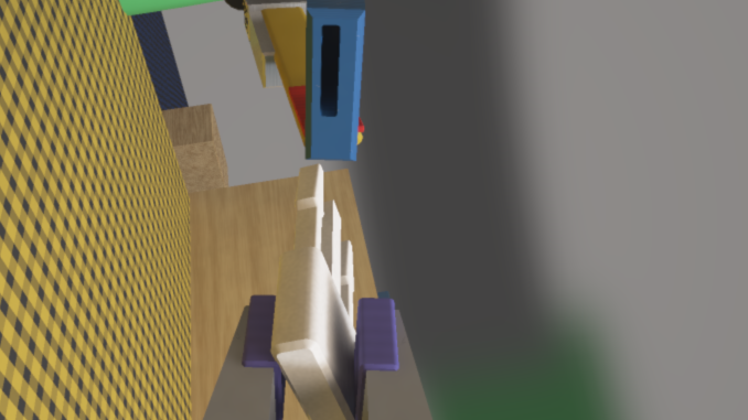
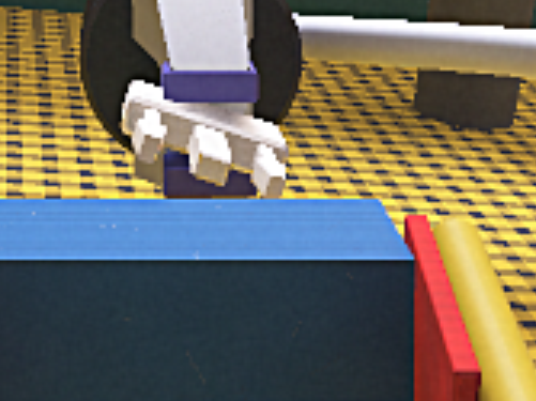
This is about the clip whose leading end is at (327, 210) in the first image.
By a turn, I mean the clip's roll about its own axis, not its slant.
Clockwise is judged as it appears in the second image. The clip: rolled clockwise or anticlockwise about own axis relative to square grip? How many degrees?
18° clockwise
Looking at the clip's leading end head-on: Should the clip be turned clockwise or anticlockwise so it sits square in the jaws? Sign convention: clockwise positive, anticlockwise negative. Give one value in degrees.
-18
